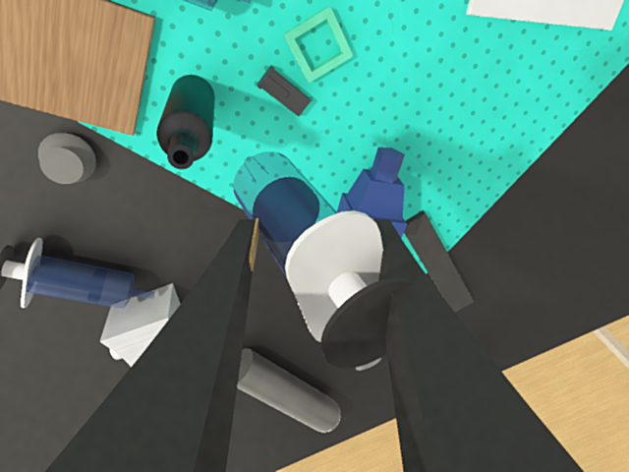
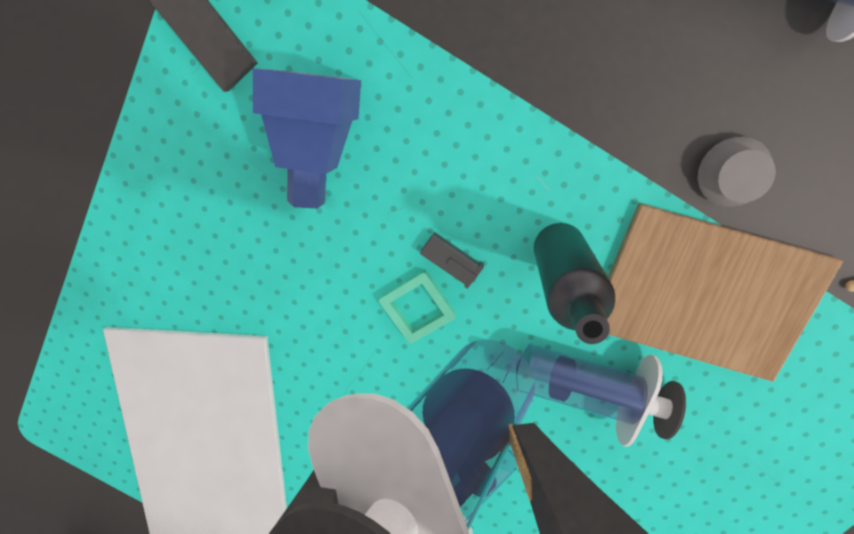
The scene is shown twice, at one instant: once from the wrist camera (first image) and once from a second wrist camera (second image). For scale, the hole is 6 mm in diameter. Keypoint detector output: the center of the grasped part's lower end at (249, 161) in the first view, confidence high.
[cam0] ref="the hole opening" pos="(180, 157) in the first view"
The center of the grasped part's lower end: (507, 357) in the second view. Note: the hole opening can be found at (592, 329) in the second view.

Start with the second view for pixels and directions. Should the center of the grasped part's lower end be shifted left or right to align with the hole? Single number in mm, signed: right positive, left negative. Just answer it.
25.7
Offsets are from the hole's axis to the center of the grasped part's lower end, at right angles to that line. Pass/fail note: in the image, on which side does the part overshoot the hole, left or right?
Left
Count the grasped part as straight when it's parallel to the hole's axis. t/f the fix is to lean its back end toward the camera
false
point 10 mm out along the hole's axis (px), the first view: (178, 168)
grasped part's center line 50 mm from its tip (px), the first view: (308, 238)
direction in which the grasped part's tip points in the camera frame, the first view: [-0.44, -0.56, 0.70]
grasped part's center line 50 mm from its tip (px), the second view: (441, 453)
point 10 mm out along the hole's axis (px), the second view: (598, 344)
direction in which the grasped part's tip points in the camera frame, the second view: [0.41, -0.24, 0.88]
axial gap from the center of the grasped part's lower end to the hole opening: 12.2 mm
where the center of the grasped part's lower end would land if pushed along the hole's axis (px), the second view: (506, 337)
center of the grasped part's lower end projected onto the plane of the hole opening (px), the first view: (248, 149)
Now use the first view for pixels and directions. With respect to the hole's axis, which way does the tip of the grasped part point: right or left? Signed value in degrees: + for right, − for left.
-17
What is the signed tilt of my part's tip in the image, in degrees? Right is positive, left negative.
-17°
